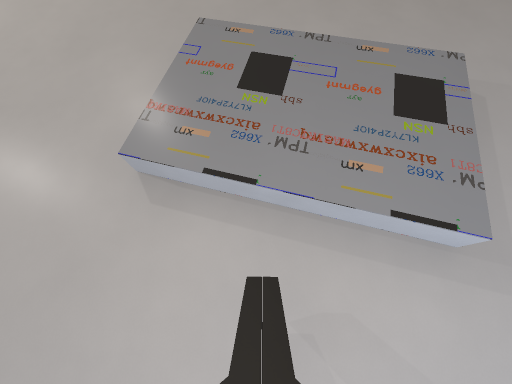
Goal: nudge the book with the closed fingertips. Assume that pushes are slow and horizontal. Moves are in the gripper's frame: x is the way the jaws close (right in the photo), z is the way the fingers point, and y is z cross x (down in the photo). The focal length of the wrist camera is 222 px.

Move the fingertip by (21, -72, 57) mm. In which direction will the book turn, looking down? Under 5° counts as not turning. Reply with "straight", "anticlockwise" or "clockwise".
straight
